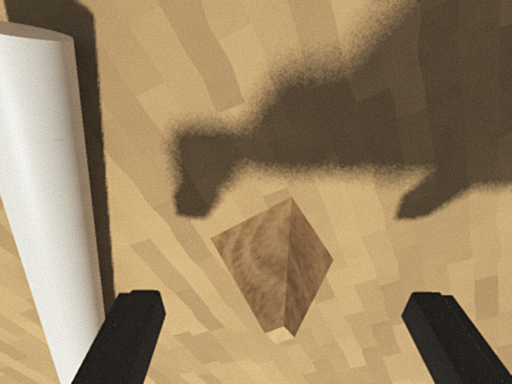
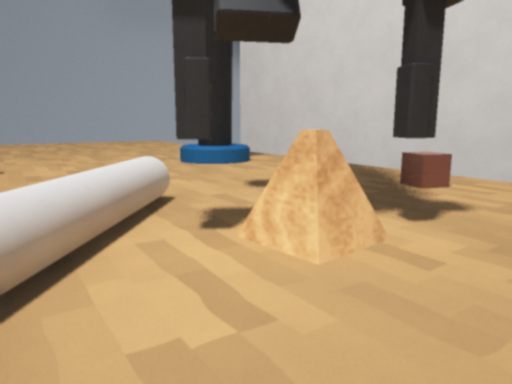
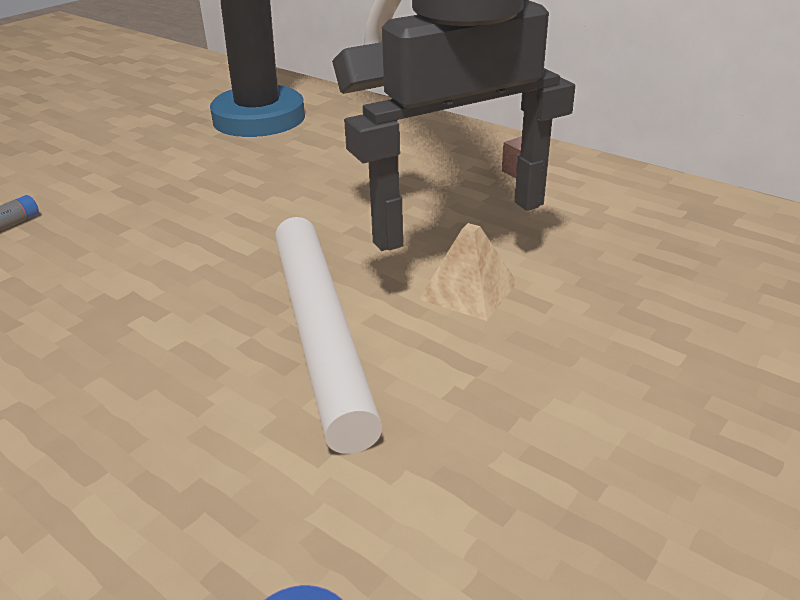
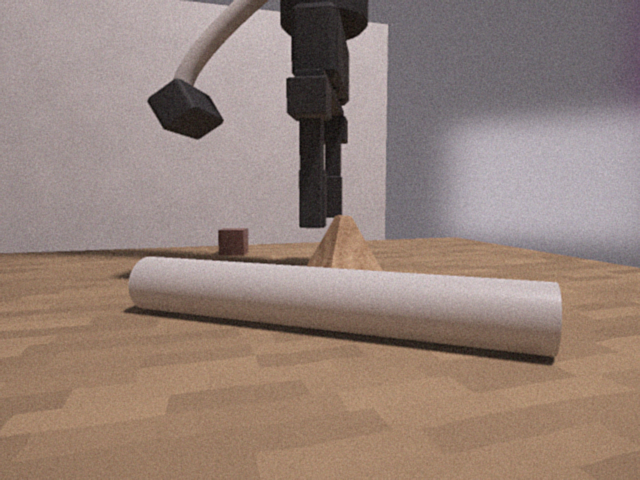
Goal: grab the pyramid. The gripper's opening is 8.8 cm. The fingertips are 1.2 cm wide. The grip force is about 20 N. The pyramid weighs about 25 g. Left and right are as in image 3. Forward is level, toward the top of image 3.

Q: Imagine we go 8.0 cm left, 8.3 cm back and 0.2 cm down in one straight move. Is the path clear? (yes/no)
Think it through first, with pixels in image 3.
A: Path of the gripper's tip: [461, 223] to [322, 307]
Height above the table: 4.3 cm to 4.0 cm
After 4.0 cm, a finger hits the pyramid at [483, 231].
Answer: no
